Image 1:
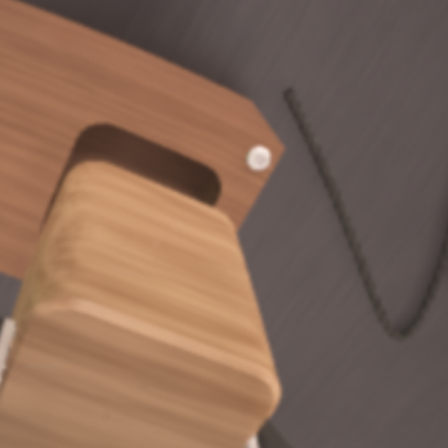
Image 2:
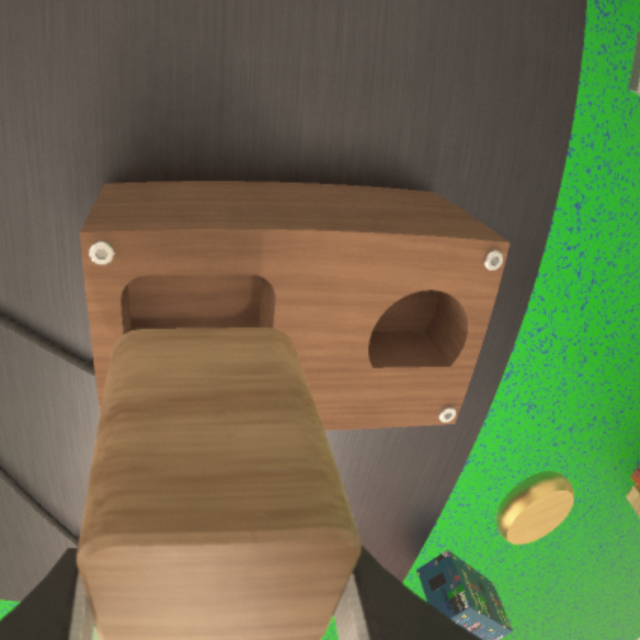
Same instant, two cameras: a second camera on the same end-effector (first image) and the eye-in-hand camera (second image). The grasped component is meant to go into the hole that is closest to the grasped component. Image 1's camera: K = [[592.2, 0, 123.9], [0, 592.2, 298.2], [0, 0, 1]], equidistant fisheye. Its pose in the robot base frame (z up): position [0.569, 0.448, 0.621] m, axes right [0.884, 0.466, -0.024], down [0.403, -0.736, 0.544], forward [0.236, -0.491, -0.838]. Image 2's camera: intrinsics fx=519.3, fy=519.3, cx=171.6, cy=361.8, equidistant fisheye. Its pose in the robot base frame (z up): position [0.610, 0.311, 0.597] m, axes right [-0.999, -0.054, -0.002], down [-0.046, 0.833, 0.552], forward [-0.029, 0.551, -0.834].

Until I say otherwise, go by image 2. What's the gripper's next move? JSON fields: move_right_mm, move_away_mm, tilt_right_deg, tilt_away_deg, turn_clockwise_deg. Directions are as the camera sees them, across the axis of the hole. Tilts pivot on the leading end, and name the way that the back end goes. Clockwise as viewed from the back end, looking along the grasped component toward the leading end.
{"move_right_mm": 0.1, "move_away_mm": 0.3, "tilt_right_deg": 0, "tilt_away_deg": 0, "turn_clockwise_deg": 0}
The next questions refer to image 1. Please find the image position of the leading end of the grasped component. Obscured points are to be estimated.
[126, 259]
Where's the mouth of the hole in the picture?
[128, 210]
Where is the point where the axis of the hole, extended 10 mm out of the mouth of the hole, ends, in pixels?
[128, 226]
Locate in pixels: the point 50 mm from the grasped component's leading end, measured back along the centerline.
[119, 406]
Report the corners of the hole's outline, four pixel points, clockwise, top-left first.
[87, 113], [231, 176], [164, 295], [32, 244]
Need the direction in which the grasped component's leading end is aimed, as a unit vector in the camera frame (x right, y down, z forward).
[0.03, -0.54, 0.84]
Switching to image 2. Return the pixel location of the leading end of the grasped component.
[202, 401]
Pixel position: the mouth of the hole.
[198, 342]
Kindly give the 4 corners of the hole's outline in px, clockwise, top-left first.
[118, 275], [277, 274], [265, 400], [128, 402]
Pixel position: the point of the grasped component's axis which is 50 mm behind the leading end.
[215, 581]
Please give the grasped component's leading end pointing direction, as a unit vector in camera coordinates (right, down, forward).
[0.00, -0.55, 0.83]
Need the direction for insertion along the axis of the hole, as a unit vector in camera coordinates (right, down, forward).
[0.00, -0.55, 0.83]
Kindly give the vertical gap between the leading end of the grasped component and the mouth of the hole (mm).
27.5 mm
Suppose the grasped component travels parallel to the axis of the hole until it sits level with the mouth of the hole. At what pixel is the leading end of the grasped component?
[198, 341]
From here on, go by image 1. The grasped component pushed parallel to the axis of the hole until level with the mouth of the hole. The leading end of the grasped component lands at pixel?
[128, 211]
